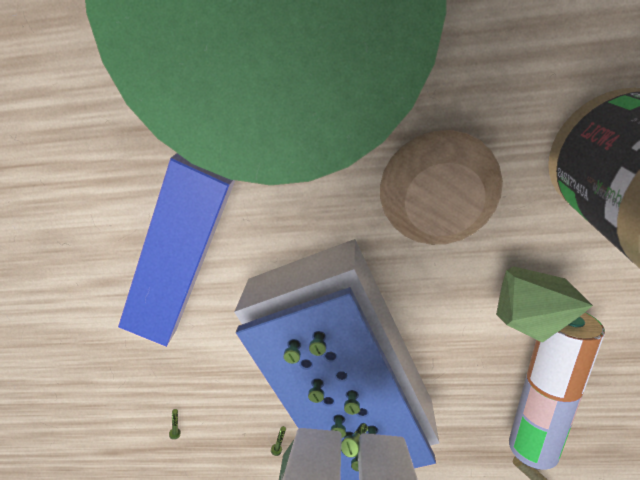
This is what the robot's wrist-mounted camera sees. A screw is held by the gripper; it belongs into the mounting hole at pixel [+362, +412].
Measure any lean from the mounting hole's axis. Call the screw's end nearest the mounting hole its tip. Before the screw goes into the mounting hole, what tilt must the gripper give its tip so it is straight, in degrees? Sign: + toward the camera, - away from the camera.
+29°

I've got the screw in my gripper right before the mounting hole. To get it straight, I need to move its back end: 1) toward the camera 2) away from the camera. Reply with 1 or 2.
2

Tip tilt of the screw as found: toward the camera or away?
As found, the tip is tilted 29° away from the camera.

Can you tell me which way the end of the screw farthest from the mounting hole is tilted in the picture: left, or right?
Left

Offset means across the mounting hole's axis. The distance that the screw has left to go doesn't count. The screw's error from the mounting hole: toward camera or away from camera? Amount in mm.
Toward camera, 11.3 mm.

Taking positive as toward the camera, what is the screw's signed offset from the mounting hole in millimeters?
+11.3 mm
